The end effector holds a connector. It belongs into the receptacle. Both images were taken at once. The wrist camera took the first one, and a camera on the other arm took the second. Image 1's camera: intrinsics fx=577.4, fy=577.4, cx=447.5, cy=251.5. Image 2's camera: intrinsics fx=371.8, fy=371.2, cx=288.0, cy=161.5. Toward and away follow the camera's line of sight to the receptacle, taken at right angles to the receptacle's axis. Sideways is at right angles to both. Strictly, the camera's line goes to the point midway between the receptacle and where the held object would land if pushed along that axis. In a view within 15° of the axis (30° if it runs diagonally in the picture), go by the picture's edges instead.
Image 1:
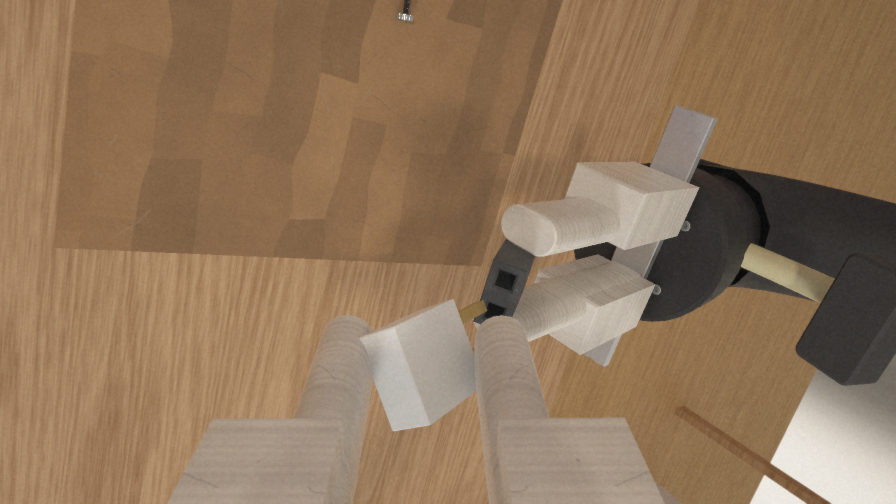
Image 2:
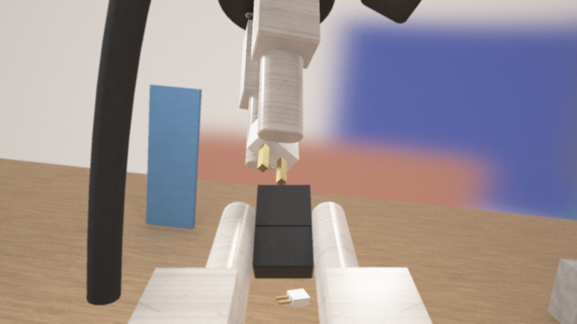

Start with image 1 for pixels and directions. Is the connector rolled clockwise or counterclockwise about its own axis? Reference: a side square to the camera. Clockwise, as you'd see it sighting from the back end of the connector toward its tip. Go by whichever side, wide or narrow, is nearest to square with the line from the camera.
Clockwise
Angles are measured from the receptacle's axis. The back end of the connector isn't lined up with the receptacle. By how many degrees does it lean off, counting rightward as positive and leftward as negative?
-18°
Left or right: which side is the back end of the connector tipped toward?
Left
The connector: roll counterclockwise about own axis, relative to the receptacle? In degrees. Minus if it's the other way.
43
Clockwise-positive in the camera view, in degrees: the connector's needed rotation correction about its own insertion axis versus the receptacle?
43°
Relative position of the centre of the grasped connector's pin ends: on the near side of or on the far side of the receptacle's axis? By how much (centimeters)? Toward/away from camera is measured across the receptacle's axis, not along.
0.57 cm to the far side
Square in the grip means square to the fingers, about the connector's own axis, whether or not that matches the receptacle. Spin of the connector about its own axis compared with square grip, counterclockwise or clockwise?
Counterclockwise
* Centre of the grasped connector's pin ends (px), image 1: [487, 324]
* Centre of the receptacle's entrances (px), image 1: [499, 297]
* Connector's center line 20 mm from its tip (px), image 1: [452, 345]
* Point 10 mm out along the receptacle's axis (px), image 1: [493, 310]
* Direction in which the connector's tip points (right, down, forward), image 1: [0.56, -0.19, 0.81]
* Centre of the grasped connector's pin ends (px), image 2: [272, 175]
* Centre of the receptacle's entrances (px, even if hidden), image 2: [284, 191]
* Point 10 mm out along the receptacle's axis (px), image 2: [284, 174]
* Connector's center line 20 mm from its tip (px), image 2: [273, 154]
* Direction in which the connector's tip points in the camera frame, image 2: [0.01, 0.52, -0.85]
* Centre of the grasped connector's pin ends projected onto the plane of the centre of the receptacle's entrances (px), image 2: [271, 191]
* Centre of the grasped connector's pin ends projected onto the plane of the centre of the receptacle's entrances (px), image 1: [493, 312]
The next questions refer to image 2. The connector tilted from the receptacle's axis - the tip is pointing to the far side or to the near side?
Near side
